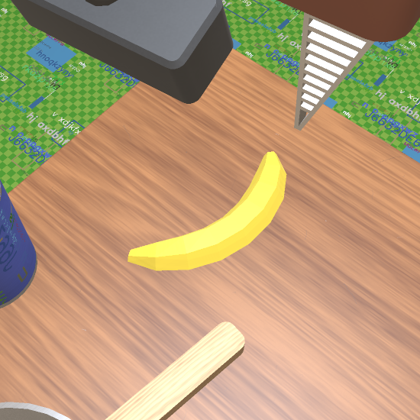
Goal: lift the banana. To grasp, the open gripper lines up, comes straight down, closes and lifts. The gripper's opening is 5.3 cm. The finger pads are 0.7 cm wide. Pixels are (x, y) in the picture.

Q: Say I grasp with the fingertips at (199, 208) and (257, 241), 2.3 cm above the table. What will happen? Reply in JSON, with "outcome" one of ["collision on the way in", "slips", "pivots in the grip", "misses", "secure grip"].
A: {"outcome": "slips"}
